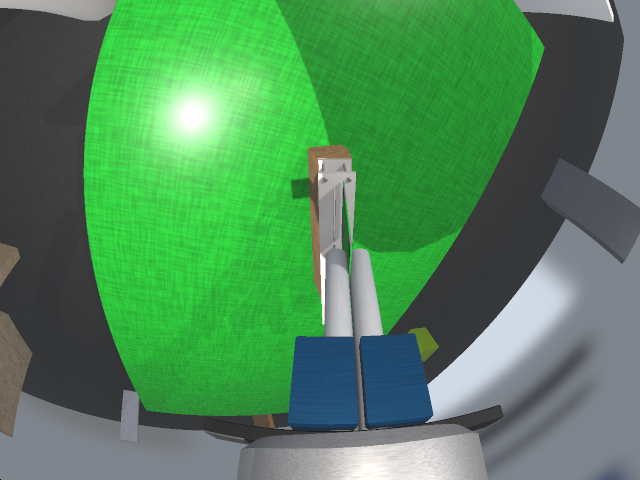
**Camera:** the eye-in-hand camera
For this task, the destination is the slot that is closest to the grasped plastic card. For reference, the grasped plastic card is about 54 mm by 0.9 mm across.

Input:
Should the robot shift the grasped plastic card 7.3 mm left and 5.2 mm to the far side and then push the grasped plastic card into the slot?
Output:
Yes. It's already straight, so go ahead.
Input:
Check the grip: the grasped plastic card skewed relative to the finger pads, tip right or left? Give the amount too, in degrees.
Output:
0°
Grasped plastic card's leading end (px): (342, 210)
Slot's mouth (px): (334, 215)
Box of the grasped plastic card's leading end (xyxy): [341, 182, 344, 235]
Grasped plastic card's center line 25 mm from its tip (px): (344, 226)
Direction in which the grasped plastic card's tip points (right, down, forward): [0.00, -0.58, 0.82]
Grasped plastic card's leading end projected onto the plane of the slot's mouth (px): (342, 209)
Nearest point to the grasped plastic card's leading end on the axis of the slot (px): (334, 216)
